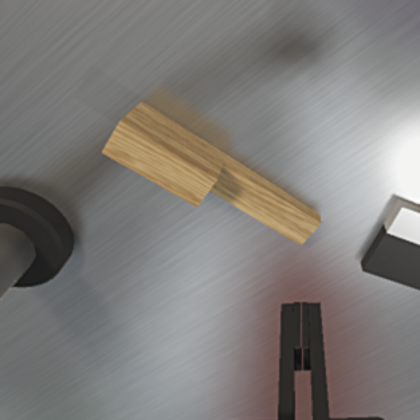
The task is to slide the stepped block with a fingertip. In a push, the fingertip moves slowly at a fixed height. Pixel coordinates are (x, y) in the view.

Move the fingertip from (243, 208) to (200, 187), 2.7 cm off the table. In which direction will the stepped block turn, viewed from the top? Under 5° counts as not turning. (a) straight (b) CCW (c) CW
a
